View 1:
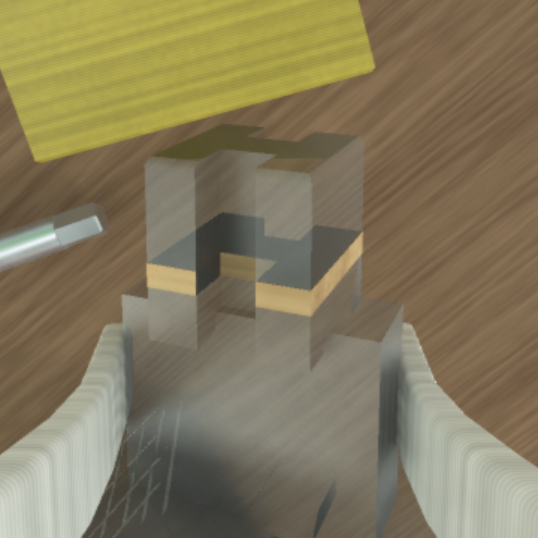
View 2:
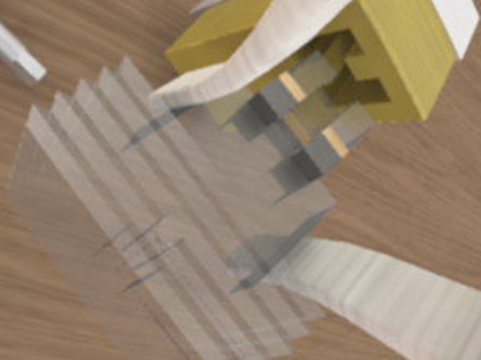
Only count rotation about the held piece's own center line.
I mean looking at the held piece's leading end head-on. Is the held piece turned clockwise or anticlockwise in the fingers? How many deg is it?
clockwise, 23 degrees
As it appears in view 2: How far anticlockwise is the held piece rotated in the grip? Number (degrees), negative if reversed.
23
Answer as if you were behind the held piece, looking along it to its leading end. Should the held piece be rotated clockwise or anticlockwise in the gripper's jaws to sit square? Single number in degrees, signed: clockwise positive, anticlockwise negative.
23
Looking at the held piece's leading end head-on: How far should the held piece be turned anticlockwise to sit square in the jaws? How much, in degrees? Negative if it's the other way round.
23
